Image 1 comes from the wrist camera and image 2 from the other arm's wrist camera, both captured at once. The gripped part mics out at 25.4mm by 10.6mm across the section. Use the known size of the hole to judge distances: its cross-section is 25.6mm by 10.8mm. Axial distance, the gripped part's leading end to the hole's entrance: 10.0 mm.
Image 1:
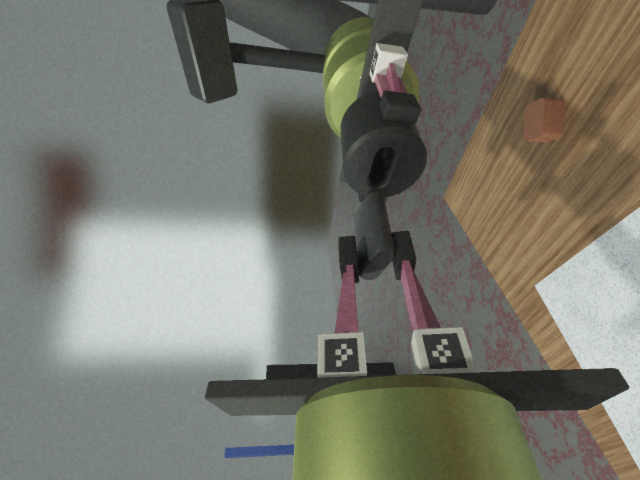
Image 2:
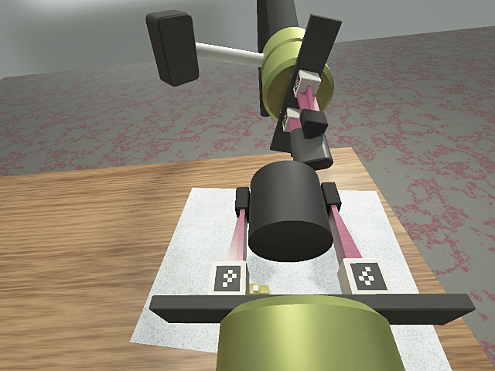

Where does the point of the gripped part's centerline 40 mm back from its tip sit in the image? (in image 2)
(306, 132)

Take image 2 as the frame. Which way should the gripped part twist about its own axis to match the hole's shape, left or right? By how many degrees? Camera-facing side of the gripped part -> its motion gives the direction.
Right, 11 degrees

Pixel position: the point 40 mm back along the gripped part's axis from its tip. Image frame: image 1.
(376, 265)

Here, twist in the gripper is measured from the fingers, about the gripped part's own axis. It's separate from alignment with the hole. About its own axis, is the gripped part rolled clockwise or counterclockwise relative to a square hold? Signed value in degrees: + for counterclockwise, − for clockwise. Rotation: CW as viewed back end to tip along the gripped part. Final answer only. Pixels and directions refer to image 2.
-27

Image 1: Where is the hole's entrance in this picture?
(381, 169)

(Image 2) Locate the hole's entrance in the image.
(284, 181)

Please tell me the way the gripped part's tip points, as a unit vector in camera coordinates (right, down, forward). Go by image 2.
[-0.06, 0.73, -0.68]

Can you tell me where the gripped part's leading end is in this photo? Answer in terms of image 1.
(368, 208)

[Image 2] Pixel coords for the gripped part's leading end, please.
(313, 166)

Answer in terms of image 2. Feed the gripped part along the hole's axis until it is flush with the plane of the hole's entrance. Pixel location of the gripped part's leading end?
(316, 176)

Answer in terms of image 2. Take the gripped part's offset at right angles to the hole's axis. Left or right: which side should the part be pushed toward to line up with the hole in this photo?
left

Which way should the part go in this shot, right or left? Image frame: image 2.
It should go left.

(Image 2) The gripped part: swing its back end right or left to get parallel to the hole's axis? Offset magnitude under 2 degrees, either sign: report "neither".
neither

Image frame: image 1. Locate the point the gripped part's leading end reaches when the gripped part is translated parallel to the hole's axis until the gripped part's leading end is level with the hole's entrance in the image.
(366, 196)

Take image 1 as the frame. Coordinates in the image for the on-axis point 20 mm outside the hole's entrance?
(386, 192)

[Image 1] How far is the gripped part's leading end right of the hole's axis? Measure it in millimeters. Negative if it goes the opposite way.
-10.9

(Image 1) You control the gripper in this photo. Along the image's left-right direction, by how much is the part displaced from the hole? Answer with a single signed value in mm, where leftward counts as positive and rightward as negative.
+10.9 mm
